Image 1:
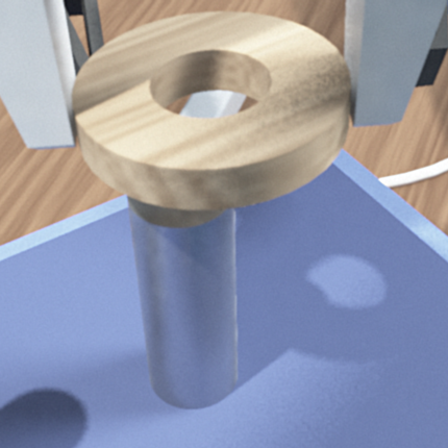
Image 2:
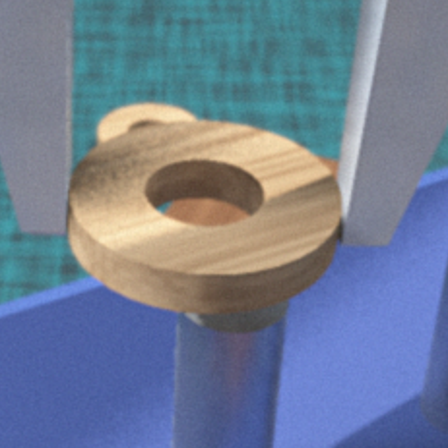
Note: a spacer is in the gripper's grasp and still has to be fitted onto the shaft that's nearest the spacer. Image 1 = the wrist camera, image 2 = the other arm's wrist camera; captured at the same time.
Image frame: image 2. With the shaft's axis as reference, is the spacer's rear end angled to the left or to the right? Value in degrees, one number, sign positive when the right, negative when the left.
1
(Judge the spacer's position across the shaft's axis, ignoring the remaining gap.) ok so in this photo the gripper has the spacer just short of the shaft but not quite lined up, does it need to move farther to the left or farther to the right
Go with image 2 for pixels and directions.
farther to the right
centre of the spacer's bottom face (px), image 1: (212, 124)
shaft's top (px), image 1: (180, 191)
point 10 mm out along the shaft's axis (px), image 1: (176, 137)
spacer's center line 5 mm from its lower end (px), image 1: (210, 93)
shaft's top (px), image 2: (233, 298)
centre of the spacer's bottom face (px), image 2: (201, 231)
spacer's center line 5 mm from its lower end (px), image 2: (203, 202)
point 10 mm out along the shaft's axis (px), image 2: (237, 243)
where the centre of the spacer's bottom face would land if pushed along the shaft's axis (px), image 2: (197, 298)
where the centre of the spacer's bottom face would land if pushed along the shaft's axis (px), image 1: (215, 189)
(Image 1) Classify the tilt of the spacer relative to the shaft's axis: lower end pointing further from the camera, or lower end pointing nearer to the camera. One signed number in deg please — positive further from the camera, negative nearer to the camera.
-1
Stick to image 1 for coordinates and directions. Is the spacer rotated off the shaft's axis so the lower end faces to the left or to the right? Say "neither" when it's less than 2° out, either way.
neither
